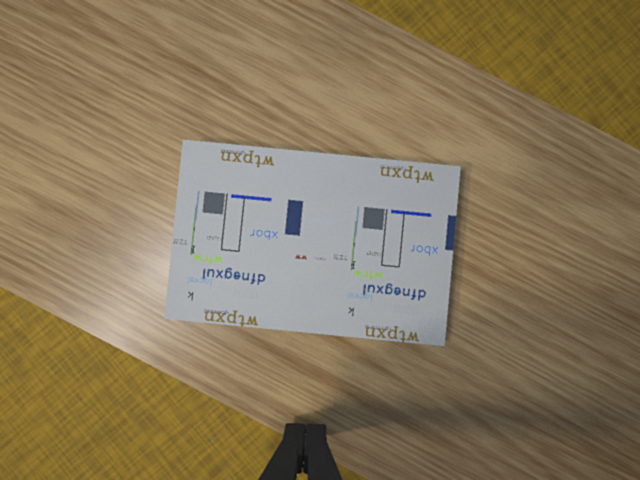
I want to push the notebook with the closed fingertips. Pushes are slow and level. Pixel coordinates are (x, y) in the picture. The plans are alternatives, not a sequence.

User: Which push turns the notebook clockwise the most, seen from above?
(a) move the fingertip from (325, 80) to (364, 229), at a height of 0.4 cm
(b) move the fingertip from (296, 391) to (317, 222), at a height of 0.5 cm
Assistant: (a)

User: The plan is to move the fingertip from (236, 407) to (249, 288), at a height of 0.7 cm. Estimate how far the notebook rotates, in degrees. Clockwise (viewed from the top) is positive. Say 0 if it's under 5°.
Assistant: 9

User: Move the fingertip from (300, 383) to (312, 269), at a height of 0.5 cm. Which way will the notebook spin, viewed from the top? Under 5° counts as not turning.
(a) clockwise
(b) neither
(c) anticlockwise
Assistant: b

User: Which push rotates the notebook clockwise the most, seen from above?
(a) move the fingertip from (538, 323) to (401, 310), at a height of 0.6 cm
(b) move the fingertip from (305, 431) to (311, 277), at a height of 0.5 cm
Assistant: (a)

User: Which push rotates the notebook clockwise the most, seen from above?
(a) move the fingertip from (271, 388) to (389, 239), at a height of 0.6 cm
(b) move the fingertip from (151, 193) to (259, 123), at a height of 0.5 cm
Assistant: (b)

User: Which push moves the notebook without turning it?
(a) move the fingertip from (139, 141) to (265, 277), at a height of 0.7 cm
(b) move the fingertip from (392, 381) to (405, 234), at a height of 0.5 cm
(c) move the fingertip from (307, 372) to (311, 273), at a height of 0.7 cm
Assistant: (c)

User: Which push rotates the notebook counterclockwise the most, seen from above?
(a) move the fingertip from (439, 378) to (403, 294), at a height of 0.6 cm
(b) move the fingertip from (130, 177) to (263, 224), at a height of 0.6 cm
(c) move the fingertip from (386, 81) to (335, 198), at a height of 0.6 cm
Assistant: (a)
